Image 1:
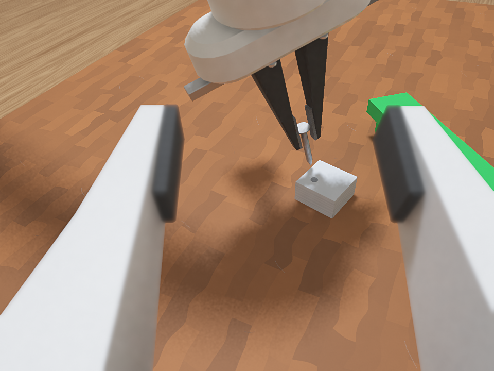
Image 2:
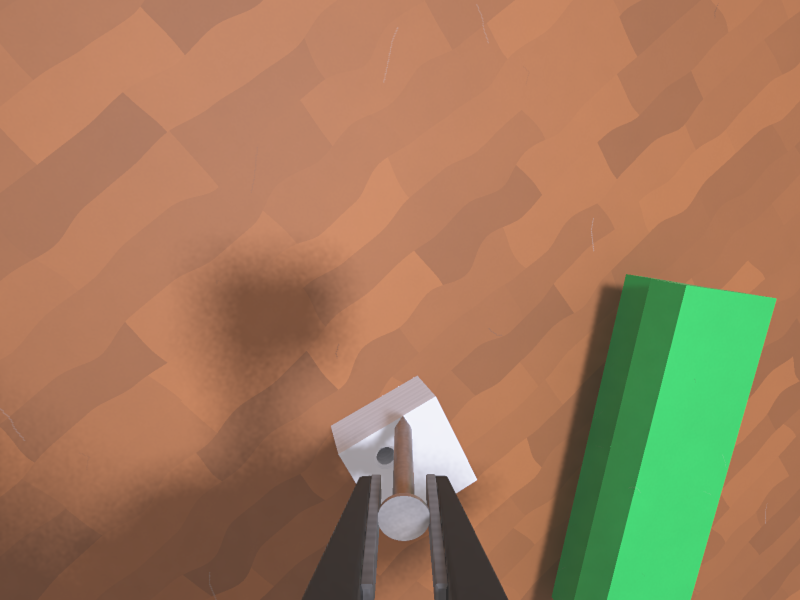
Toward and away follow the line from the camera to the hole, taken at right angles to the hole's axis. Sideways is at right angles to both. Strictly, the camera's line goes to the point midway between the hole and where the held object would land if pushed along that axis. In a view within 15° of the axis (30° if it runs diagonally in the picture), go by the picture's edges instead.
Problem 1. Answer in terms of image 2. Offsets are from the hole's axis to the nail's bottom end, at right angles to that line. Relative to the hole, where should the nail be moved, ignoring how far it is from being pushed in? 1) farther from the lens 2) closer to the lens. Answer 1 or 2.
1
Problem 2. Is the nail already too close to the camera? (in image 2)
Yes
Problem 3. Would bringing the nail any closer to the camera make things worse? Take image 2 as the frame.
Yes
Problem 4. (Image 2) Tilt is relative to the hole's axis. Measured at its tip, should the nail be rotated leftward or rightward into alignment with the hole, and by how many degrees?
Leftward, 15°
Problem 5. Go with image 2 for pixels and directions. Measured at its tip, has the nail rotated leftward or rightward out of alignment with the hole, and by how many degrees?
Rightward, 15°
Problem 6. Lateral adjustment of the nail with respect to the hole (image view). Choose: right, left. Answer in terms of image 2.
Left
